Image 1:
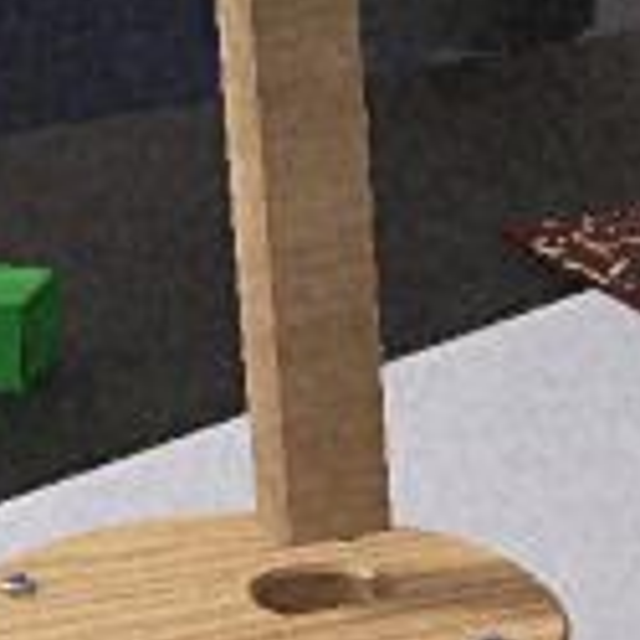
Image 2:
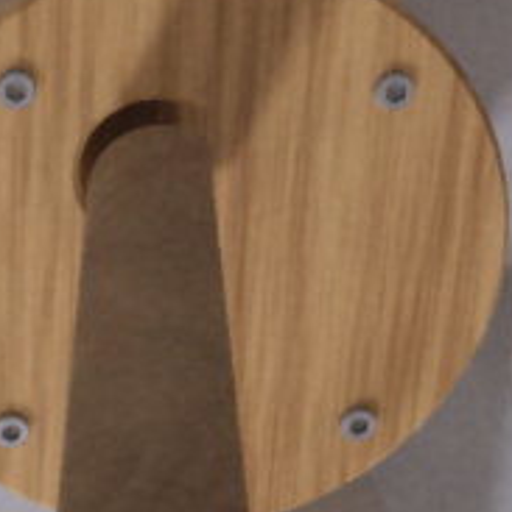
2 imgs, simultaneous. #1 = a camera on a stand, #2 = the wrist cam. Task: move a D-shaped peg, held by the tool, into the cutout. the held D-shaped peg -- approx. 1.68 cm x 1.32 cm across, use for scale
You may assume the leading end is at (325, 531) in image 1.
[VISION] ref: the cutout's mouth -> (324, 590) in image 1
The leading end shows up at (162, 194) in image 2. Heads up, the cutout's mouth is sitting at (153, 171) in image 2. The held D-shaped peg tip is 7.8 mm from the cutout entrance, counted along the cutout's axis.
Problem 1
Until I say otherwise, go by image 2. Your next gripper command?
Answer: Tilt the D-shaped peg's back end 7° right and 2° away from the camera, pivoting on its leading end. Then slide it straight in.

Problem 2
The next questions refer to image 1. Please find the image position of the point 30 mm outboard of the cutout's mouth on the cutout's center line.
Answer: (320, 361)

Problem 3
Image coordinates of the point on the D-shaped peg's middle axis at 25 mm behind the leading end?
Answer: (311, 333)

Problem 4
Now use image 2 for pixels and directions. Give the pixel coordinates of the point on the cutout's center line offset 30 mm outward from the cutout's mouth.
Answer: (191, 281)

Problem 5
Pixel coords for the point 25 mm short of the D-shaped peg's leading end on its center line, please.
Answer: (164, 292)

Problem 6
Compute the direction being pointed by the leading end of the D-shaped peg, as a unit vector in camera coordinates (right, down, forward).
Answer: [0.03, -0.36, 0.93]

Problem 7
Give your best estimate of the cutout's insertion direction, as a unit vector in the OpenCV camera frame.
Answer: [-0.09, -0.36, 0.93]

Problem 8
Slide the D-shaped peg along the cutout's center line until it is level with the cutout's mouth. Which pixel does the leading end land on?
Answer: (153, 169)

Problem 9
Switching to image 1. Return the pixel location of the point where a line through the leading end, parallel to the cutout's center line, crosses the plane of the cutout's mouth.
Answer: (325, 589)

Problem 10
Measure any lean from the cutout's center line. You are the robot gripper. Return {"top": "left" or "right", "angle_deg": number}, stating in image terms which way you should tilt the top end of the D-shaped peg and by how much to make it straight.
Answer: {"top": "right", "angle_deg": 3}

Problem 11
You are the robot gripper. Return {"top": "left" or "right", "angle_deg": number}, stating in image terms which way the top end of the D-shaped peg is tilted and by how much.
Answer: {"top": "left", "angle_deg": 3}
